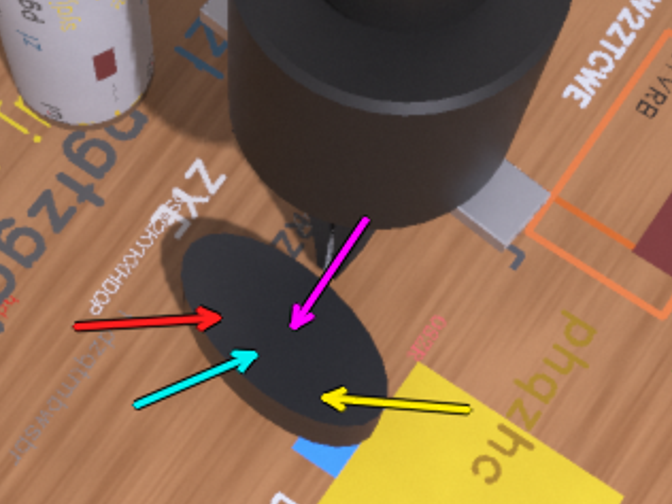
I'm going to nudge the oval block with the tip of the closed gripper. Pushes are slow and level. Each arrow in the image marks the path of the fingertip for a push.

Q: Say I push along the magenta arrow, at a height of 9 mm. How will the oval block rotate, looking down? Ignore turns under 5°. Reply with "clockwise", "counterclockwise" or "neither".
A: neither
